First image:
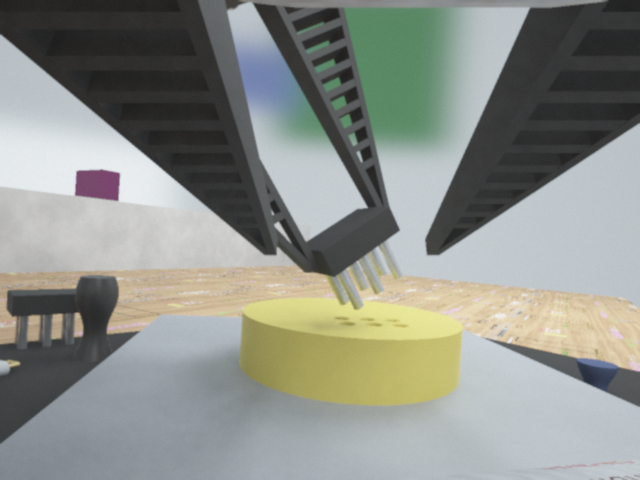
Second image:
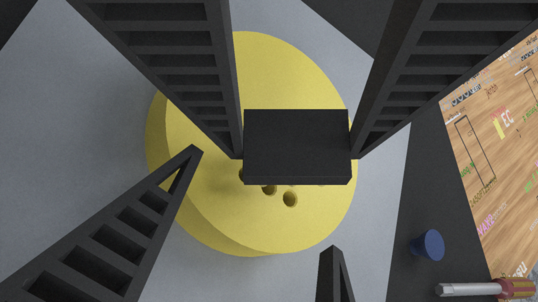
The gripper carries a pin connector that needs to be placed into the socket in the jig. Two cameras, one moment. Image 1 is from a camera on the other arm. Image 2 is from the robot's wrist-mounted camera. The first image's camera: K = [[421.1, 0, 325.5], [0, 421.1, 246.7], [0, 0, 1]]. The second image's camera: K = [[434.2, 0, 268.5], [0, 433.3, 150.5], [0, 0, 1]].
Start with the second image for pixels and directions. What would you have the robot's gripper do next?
Tilt the pin connector's tail end 14° down in the image and 31° away from the camera, pivoting on its leading end. Turn it 19° clockwise, as seen from its tail end. Then push it straight in.

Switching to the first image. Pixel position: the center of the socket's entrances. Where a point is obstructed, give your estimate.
[369, 321]

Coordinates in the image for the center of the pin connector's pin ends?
[371, 289]

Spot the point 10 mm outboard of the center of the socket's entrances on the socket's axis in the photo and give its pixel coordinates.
[371, 299]

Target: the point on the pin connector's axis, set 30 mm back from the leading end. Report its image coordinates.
[342, 231]

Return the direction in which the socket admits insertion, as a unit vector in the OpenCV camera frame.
[-0.07, 1.00, 0.01]

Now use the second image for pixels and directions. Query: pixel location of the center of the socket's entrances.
[272, 174]

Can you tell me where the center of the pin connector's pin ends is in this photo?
[292, 167]

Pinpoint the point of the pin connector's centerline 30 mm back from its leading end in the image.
[296, 143]

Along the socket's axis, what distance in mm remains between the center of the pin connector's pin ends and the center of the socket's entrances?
14.4 mm

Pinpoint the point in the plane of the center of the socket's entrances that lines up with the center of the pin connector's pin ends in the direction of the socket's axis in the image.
[272, 174]

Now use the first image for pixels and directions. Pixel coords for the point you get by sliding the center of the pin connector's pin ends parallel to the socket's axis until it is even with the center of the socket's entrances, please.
[369, 321]
